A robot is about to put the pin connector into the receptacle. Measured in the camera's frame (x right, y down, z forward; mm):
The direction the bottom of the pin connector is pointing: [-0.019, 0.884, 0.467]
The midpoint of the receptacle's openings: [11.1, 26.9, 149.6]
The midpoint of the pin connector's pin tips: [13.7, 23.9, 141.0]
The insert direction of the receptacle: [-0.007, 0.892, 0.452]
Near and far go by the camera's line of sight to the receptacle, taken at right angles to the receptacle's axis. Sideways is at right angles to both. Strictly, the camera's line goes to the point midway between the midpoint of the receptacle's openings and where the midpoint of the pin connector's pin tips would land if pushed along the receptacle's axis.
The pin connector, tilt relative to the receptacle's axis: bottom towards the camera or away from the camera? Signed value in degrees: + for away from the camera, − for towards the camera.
+1

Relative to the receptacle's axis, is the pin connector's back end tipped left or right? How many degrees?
right, 1 deg

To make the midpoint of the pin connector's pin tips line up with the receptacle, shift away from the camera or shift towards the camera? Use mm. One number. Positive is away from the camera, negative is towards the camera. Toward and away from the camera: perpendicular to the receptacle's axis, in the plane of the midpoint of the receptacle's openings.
+6

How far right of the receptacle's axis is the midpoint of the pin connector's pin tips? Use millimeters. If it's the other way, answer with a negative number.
+3
